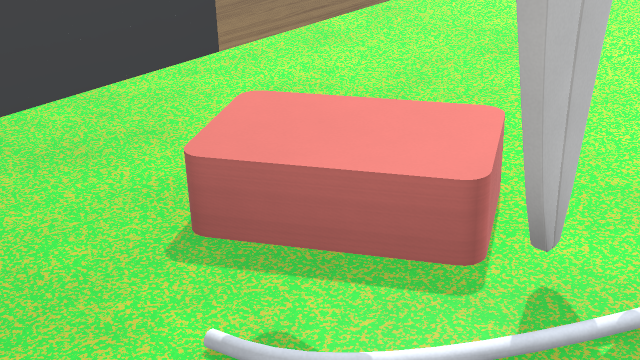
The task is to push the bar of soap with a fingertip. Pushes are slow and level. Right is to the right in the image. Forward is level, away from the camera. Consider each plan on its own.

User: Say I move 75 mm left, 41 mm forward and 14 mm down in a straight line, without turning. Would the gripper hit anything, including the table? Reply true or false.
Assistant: true

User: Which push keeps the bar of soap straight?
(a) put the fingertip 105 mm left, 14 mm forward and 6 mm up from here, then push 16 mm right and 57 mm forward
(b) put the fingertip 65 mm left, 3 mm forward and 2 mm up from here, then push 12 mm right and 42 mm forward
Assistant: (b)

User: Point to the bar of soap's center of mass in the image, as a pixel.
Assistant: (350, 168)
